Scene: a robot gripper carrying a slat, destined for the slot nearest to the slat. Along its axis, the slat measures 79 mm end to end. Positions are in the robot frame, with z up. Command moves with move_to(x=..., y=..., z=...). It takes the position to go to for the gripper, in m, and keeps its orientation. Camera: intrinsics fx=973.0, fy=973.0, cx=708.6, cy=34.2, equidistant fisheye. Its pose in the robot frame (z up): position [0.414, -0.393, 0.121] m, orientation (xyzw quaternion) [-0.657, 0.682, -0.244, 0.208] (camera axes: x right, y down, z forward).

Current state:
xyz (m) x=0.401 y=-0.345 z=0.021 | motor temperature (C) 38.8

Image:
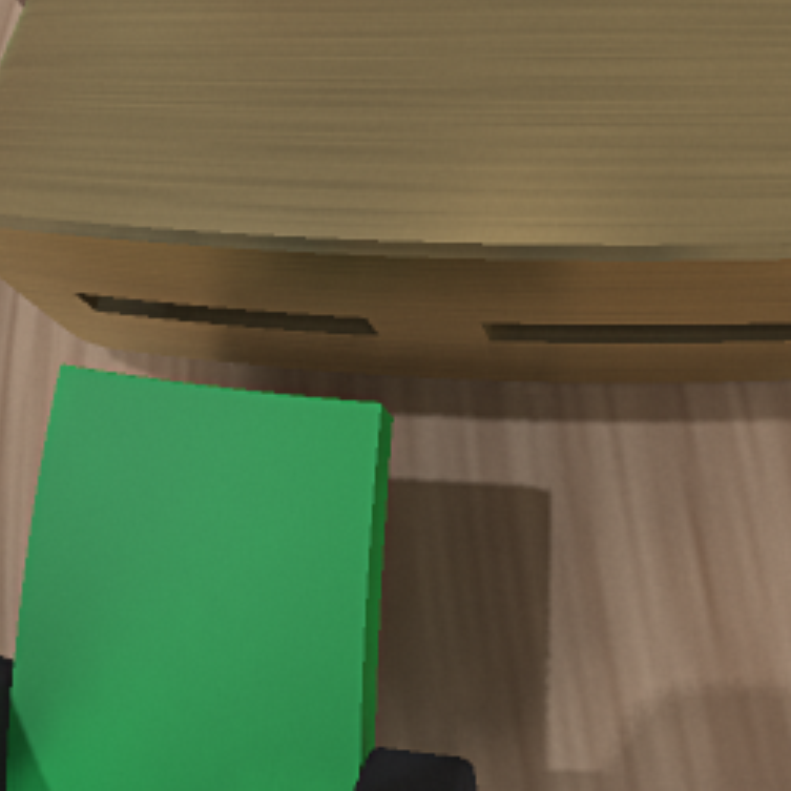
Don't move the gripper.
move_to(x=0.401, y=-0.345, z=0.021)

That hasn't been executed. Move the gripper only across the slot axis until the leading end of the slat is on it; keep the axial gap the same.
move_to(x=0.401, y=-0.341, z=0.017)
